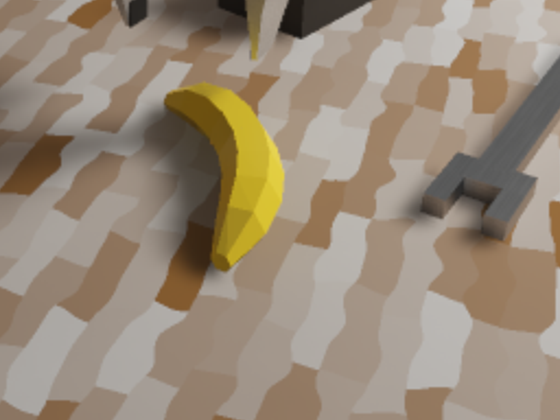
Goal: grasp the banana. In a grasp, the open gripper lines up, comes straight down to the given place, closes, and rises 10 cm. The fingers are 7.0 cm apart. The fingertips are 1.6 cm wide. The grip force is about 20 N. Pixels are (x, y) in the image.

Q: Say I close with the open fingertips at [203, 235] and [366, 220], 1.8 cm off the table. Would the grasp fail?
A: Yes.
